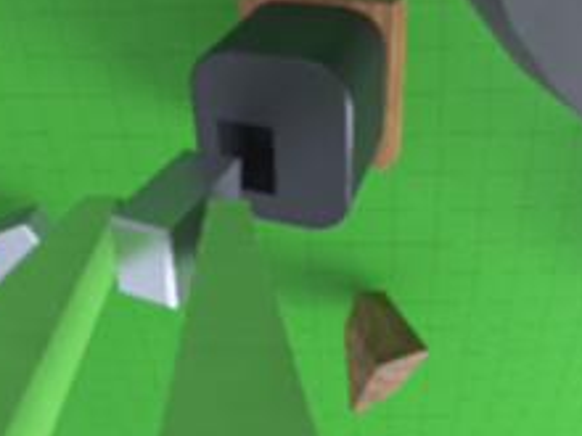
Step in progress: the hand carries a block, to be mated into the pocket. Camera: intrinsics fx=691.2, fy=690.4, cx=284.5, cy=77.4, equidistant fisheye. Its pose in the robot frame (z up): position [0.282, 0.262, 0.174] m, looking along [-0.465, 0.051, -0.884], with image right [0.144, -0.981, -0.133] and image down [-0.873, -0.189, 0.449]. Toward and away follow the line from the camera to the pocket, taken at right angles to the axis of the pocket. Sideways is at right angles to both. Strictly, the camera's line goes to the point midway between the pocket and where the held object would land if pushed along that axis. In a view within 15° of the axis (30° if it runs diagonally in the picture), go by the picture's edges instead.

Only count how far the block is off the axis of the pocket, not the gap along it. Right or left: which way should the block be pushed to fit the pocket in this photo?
It should be pushed to the right.
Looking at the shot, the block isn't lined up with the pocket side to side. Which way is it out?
Left
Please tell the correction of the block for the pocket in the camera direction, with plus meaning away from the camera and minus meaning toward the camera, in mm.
-2.8 mm
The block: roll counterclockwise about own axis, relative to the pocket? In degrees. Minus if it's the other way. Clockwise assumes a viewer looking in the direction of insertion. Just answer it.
-1
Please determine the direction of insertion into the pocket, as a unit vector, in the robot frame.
[0.04, -0.22, -0.98]
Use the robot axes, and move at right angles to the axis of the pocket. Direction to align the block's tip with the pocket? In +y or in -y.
-y
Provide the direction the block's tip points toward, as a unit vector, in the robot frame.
[-0.07, -0.24, -0.97]
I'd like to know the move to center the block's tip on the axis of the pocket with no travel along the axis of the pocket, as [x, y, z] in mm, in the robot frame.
[1.9, -2.5, 0.6]
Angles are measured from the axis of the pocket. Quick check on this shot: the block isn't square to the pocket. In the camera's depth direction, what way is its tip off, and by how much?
Away from the camera, 5°
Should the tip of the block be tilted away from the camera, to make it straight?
No
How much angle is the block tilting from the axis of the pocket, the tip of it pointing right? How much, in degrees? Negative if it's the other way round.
+4
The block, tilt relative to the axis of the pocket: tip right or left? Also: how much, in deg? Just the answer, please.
Right, 4°
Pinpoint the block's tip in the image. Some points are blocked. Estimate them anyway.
(214,187)
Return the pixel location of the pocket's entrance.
(246,158)
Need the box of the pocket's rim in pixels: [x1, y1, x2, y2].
[215, 118, 277, 196]
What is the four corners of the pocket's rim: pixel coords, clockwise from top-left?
(215,118), (273,127), (277,196), (222,185)
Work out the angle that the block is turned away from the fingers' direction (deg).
22°
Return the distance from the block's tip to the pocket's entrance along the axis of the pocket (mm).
9.3 mm
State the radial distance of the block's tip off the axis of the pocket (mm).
3.2 mm
